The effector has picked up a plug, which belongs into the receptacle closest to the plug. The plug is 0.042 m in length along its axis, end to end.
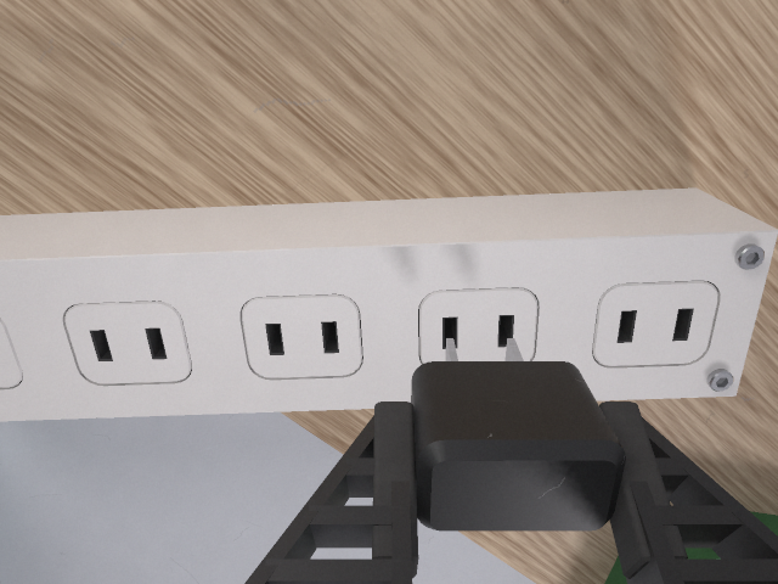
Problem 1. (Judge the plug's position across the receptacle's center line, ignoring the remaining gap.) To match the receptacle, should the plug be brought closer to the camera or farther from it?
Farther

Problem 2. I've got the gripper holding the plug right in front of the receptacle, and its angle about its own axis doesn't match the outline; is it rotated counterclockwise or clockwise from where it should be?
It's rotated 2° clockwise from where it should be.

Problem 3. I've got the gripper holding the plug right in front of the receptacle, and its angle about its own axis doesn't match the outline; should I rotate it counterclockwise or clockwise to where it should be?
Rotate it 2° counterclockwise.

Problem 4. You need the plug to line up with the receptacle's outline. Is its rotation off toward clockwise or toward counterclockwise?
It's off toward clockwise.

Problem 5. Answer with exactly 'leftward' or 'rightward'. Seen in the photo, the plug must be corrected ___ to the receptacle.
rightward
